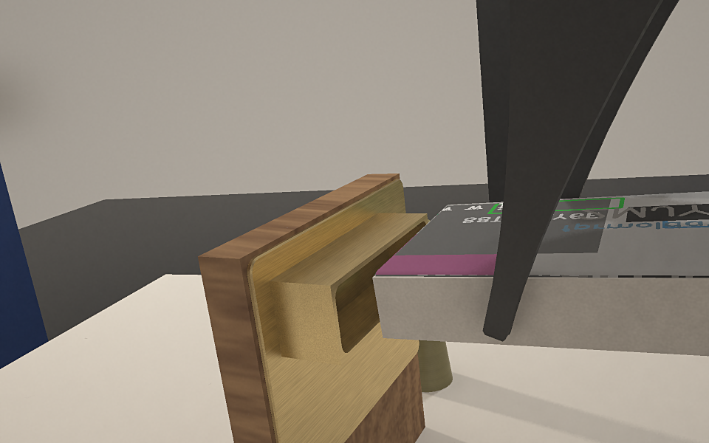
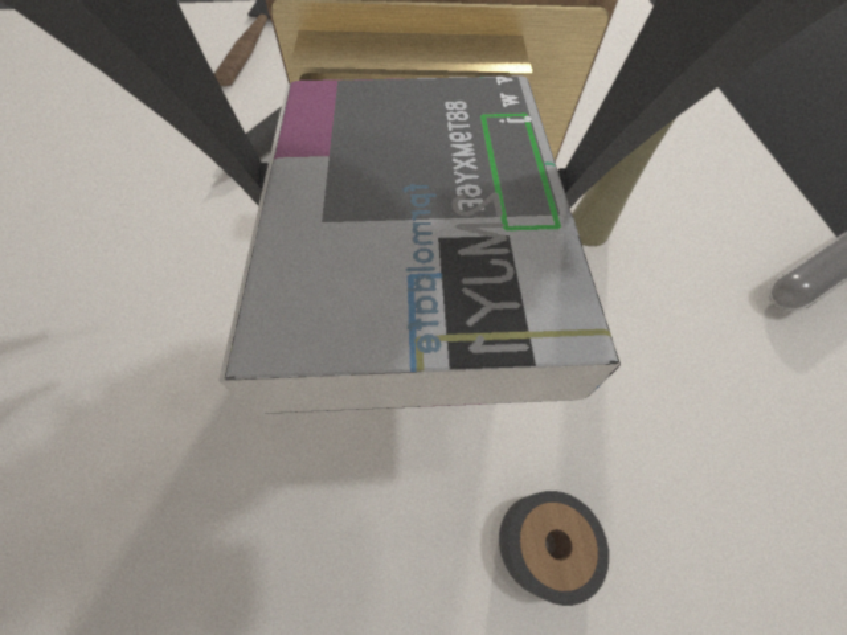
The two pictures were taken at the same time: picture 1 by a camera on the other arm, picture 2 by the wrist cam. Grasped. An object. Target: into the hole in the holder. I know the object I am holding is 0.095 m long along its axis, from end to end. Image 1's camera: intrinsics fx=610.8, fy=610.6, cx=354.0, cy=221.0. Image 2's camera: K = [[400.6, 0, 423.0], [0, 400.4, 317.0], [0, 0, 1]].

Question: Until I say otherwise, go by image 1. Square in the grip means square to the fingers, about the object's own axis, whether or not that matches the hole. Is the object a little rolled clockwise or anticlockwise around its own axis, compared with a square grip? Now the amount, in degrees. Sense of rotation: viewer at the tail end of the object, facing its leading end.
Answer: Anticlockwise, 1°

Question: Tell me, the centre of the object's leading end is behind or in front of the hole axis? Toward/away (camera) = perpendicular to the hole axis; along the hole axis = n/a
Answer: In front

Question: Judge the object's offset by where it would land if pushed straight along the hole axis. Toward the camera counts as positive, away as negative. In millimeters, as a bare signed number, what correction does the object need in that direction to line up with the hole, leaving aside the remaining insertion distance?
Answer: -2.8

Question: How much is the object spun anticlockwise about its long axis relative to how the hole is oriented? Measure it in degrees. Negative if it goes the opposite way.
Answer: 1

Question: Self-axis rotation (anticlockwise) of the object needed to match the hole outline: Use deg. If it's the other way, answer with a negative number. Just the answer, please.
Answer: -1

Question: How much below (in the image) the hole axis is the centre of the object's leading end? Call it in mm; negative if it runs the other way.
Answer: -6.3

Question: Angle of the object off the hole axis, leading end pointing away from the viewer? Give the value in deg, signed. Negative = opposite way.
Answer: -1

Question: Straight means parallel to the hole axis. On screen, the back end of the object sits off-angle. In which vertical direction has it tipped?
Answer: Up
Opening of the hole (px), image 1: [390, 278]
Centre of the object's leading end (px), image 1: [420, 262]
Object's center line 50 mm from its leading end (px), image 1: [577, 261]
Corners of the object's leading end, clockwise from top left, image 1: [372, 275], [448, 204], [455, 253], [383, 339]
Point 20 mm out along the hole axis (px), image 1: [444, 282]
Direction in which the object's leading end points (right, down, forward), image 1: [-0.89, 0.04, 0.46]
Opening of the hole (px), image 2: [411, 106]
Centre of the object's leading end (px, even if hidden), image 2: [410, 110]
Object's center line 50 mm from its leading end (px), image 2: [416, 225]
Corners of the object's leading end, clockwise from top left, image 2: [287, 81], [530, 76], [516, 136], [304, 141]
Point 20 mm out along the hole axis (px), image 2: [411, 145]
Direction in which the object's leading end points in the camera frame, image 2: [-0.05, -0.86, 0.51]
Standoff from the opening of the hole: 12.3 mm
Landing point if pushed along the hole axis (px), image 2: [410, 87]
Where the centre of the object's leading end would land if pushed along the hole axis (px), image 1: [387, 260]
